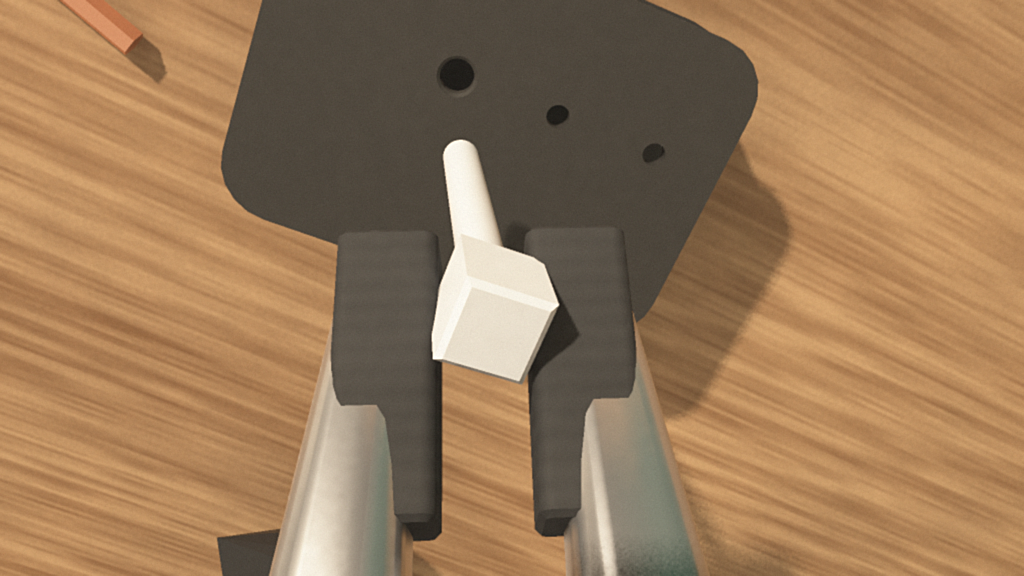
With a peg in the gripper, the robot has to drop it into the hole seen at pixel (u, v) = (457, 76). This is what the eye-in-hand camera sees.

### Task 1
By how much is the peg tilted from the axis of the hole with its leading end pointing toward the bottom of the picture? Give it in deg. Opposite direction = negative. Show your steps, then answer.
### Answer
Leading end at (460, 155)
30 mm back along its center line: (478, 247)
If it were straight, that would be at (455, 248)
The difference has a component of 0.2 px toward the top of the picture
At about 10.27 px/mm, that's 0.2 / 10.27 = 0.0 mm
Its tail end leans asin(0.0 / 30) = 0° that way
=> 0
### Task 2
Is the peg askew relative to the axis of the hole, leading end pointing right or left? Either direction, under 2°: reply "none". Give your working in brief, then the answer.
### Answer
Leading end at (460, 155)
30 mm back along its center line: (478, 247)
If it were straight, that would be at (455, 248)
The difference has a component of 23.2 px right
At about 11.1 px/mm, that's 23.2 / 11.1 = 2.1 mm
Its tail end leans asin(2.1 / 30) = 4° that way, so its leading end points left
=> Left
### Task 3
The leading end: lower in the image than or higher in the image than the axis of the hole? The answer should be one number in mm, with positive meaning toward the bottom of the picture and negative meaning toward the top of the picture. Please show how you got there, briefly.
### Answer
Leading end at (460, 155), hole at (457, 76)
Gap along the axis ≈ 9.6 mm
Pushed straight in, it lands at (461, 135)
Its miss has a component of 58.9 px toward the bottom of the picture
Scale that way ≈ 7.6 px/mm
Offset = 58.9 / 7.6 = 7.8 mm
=> 7.8
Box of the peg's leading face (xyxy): [448, 143, 473, 167]
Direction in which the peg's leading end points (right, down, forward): [-0.11, -0.42, 0.90]
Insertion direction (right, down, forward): [-0.04, -0.42, 0.91]
